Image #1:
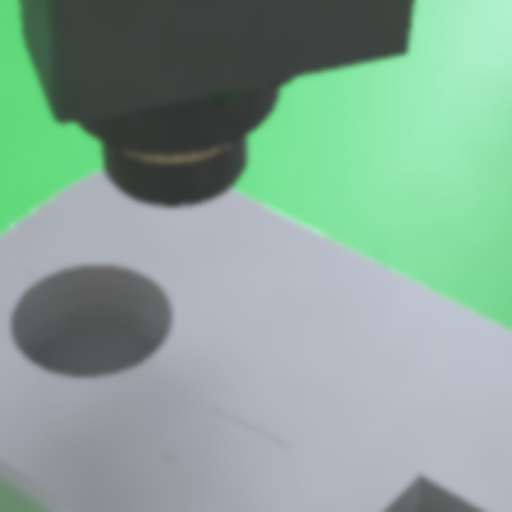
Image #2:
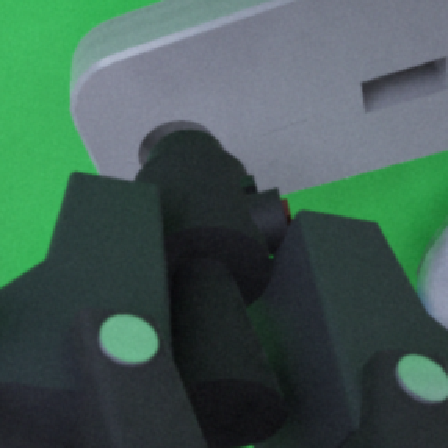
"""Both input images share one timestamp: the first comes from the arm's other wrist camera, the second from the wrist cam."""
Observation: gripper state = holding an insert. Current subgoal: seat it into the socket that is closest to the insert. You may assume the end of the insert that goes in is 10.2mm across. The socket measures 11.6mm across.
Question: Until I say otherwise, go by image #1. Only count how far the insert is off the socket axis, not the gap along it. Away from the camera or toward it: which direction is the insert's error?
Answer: Away from the camera.

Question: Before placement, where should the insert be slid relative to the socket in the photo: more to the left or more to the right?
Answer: It should be slid more to the left.

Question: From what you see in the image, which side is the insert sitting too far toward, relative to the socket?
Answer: The right

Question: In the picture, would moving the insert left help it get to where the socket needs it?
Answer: Yes
